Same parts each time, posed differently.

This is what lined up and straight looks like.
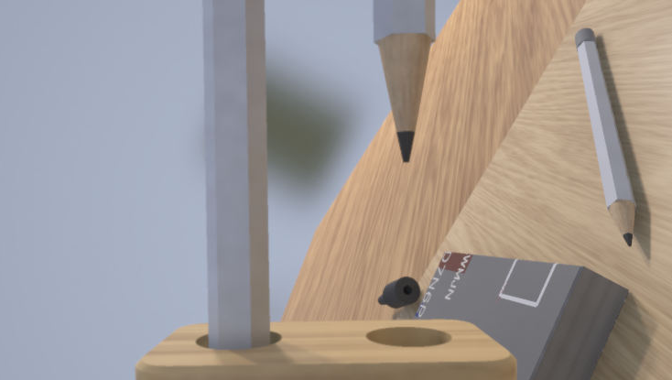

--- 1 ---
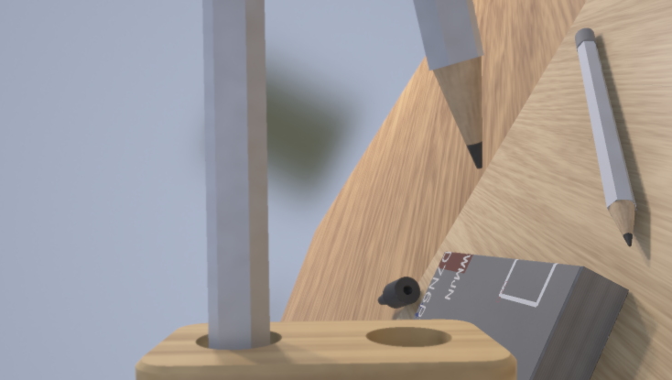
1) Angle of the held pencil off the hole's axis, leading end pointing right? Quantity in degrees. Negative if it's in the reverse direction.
12
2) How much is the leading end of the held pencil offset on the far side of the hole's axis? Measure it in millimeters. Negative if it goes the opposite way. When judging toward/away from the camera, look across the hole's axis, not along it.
13.1
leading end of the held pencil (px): [479, 168]
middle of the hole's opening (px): [408, 336]
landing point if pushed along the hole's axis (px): [481, 319]
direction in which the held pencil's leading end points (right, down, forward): [0.27, 0.94, 0.21]
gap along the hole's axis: 24.1 mm

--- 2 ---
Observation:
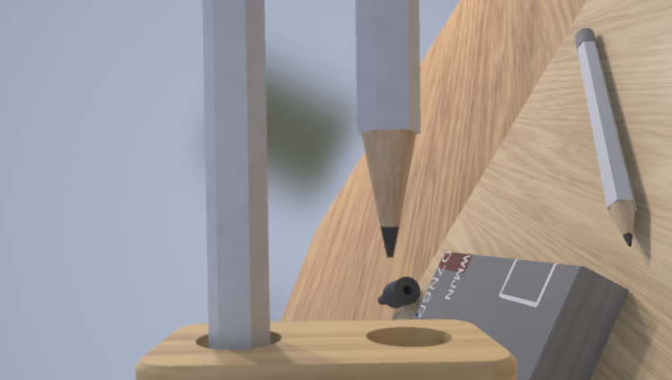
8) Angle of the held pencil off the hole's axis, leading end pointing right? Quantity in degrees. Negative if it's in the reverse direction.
0
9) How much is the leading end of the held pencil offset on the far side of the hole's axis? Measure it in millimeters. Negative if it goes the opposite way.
-2.7
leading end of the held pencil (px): [390, 257]
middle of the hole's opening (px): [408, 336]
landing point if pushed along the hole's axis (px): [391, 340]
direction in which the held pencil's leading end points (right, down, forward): [0.01, 1.00, 0.00]
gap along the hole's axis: 11.3 mm
